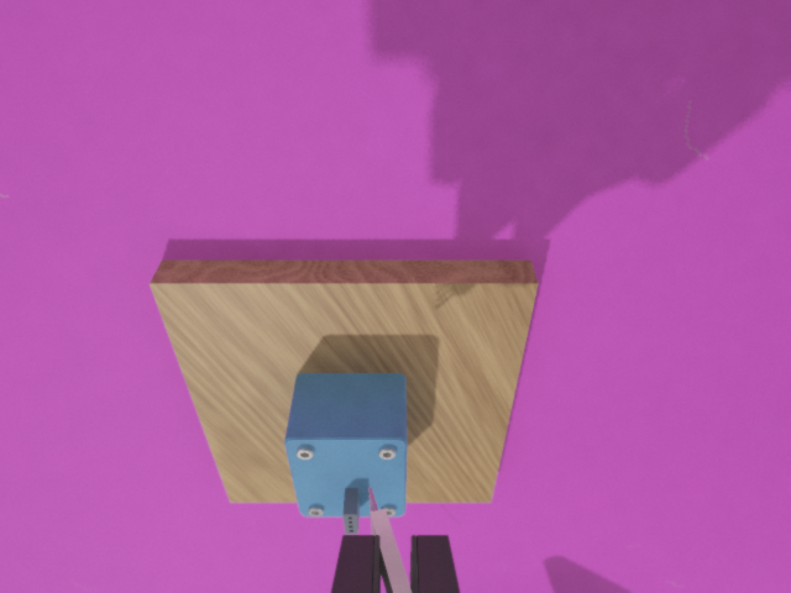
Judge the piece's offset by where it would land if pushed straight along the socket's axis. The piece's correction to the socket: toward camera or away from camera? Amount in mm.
Away from camera, 32 mm.
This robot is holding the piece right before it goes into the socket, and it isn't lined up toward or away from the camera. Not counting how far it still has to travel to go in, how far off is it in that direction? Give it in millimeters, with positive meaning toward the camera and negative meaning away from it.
+32 mm
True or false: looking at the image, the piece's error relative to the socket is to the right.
True
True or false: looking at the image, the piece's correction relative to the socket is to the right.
False
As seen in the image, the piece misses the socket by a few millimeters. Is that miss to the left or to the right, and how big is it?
To the right, 5 mm
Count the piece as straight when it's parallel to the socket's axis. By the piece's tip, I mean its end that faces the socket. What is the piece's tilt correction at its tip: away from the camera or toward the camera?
The tip needs 9° toward the camera.
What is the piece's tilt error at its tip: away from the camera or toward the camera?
The tip is off by 9° away from the camera.
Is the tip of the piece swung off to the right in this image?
No.
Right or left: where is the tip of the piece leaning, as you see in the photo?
left
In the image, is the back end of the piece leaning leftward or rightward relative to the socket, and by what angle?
Rightward, 15°
